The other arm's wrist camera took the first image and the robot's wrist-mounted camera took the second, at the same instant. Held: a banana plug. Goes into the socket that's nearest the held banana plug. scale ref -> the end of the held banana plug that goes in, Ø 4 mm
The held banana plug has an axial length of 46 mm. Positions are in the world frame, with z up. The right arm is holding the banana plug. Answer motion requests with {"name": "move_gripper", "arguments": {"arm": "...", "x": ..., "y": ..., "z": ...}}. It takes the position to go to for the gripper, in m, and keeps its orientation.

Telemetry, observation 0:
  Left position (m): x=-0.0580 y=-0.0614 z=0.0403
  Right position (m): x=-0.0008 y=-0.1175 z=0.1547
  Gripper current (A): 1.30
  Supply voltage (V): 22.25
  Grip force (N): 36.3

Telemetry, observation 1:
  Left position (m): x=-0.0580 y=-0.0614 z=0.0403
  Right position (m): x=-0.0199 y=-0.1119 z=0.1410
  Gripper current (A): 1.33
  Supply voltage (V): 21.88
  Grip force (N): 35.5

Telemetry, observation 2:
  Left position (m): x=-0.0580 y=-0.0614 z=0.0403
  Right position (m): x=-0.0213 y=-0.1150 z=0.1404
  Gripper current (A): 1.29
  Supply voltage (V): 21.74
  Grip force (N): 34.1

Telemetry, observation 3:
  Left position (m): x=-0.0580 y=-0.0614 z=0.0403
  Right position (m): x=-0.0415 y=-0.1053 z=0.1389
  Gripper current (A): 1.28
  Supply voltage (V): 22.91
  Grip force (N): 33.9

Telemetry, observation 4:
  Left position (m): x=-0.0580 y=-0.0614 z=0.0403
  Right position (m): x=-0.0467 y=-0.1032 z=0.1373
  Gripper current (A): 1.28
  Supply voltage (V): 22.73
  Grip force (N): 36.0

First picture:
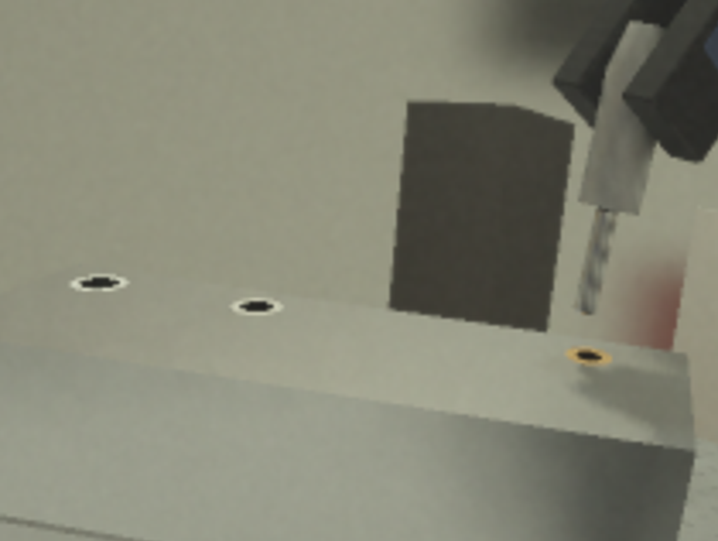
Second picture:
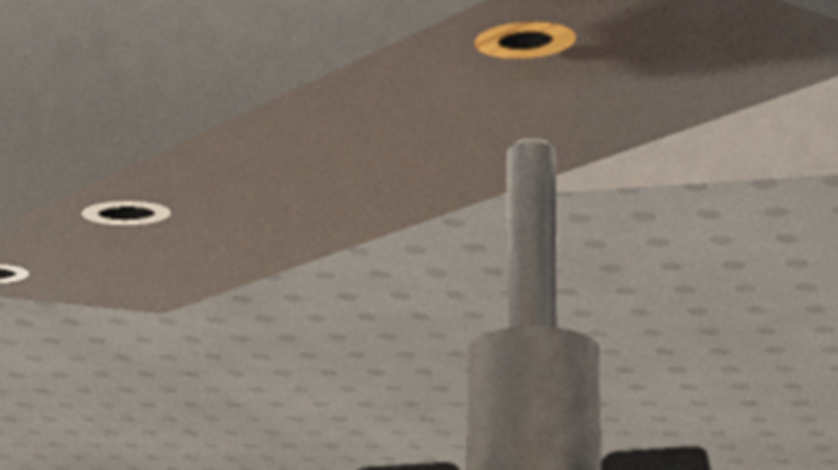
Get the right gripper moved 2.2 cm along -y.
{"name": "move_gripper", "arguments": {"arm": "right", "x": -0.0467, "y": -0.1252, "z": 0.1373}}
